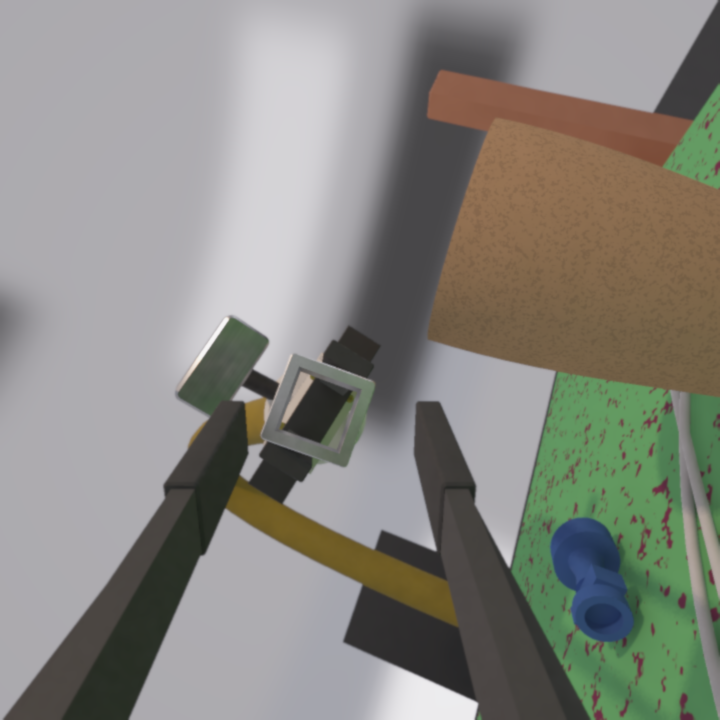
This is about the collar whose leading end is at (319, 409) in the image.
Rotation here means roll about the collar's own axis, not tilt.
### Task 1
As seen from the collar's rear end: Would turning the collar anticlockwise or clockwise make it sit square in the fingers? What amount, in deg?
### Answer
Anticlockwise, 12 degrees
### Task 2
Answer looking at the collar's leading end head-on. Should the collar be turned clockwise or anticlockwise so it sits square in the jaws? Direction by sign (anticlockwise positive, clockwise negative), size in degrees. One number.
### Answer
-12
